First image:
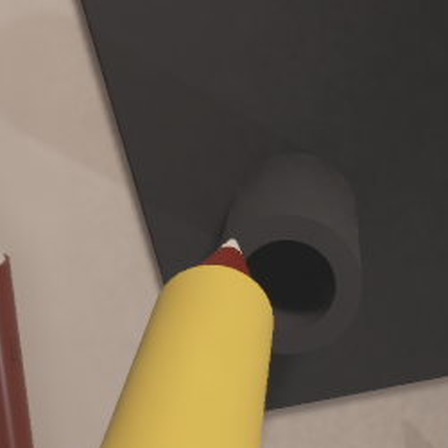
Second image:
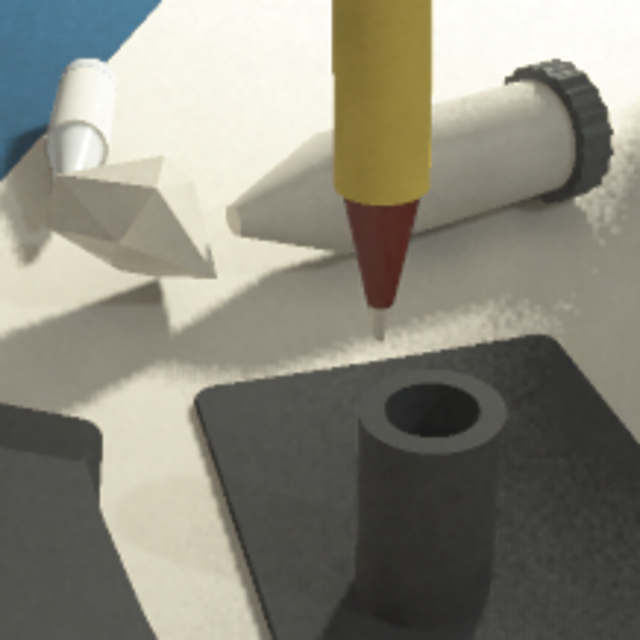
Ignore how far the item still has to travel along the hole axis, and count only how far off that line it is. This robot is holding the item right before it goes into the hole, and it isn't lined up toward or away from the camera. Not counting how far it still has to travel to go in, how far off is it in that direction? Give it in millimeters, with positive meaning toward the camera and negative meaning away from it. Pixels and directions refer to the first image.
+7.6 mm

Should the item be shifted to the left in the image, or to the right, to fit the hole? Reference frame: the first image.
It should be shifted to the right.

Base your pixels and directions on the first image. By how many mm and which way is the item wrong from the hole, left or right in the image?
8.6 mm left
